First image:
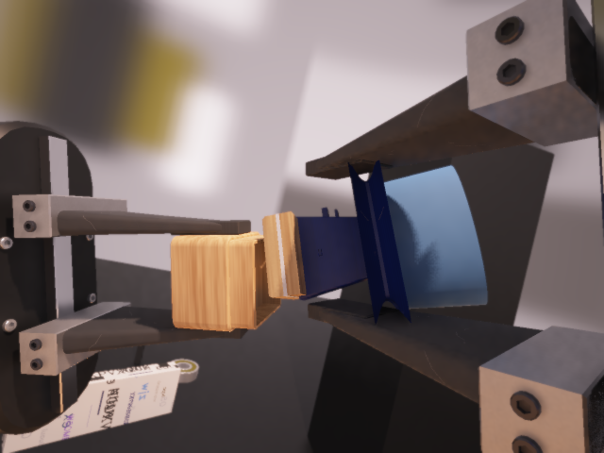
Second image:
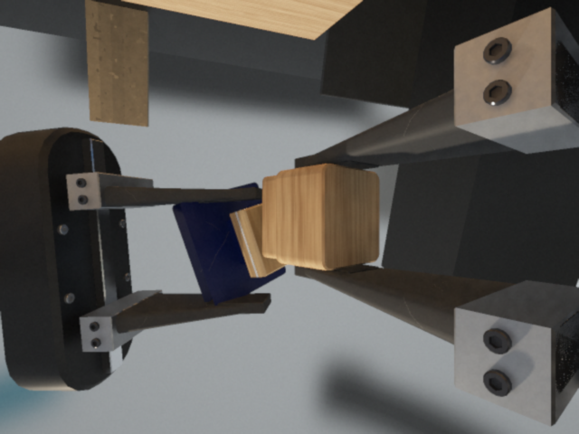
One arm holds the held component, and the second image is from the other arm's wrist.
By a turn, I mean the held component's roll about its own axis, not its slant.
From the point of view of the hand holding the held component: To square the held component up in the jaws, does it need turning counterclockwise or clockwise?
counterclockwise

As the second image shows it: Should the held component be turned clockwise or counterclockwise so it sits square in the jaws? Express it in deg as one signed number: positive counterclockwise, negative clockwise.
-11.5
